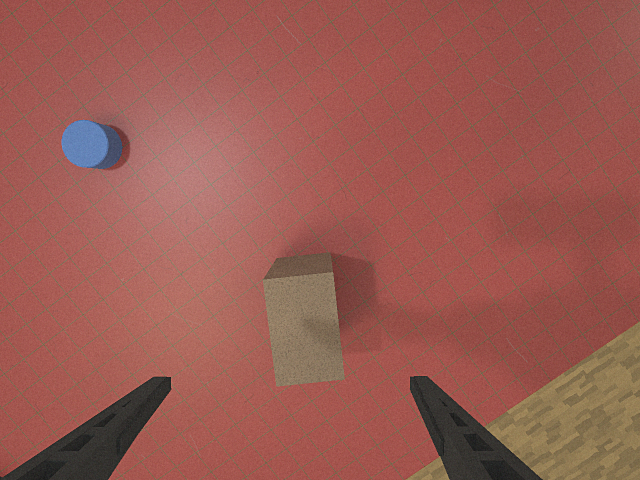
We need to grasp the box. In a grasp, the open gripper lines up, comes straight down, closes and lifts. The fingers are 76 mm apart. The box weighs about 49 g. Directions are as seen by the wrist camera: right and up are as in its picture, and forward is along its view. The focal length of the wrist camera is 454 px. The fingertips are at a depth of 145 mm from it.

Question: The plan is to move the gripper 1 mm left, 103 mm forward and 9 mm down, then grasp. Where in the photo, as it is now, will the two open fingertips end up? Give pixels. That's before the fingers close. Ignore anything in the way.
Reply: (230, 339) and (370, 339)

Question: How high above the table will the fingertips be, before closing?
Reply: 89 mm

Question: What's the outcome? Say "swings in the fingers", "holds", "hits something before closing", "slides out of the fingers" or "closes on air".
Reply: closes on air
